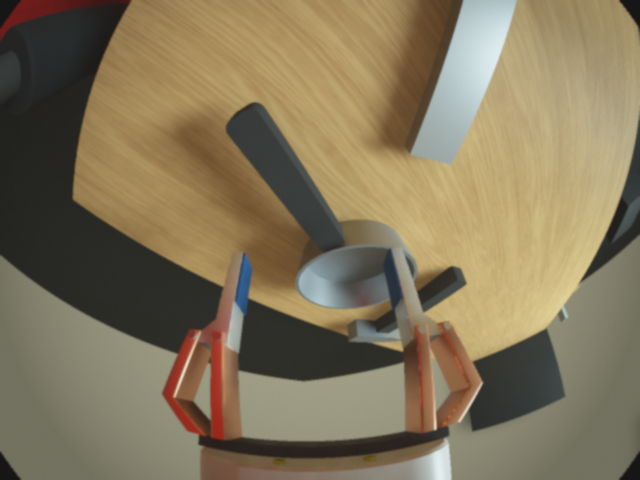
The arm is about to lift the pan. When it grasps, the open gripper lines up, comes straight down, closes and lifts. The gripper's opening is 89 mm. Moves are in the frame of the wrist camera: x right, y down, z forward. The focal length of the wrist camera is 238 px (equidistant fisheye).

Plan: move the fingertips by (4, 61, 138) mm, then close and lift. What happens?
A finger hits the pan on the way in.

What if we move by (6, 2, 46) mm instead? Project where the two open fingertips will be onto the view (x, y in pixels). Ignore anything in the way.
(272, 259) and (377, 255)

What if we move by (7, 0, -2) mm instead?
(259, 261) and (396, 256)

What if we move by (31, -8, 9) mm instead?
(298, 249) and (423, 244)
